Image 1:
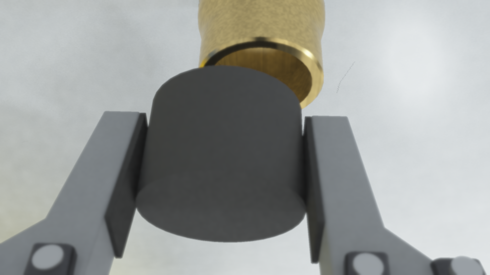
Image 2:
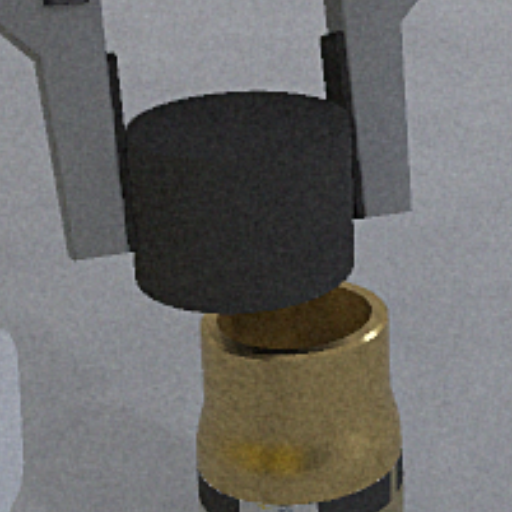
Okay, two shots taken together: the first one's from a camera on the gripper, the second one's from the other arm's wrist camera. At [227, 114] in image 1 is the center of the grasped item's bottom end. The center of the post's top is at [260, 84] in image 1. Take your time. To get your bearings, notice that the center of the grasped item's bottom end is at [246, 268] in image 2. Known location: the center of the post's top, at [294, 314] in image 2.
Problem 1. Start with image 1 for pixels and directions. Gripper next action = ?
Move the grasped item 8.0 mm right. Then push it straight on.

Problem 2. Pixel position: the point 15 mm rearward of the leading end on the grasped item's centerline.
[223, 167]

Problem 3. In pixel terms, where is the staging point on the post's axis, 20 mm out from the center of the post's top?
[259, 150]

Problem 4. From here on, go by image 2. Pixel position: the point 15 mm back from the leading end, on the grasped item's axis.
[242, 185]

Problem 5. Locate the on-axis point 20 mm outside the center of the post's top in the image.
[290, 207]

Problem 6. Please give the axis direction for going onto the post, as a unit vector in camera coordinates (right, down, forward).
[-0.01, 0.96, 0.27]

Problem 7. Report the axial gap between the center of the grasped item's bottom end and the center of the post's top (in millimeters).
10.0 mm

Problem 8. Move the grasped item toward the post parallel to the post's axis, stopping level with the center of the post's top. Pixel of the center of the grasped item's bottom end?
[249, 321]

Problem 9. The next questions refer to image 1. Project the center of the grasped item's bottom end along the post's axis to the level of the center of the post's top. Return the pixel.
[229, 83]

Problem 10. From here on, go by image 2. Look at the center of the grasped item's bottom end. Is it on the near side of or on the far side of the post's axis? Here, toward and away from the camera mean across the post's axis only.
Near side

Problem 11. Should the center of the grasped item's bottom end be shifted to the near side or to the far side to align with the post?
Far side
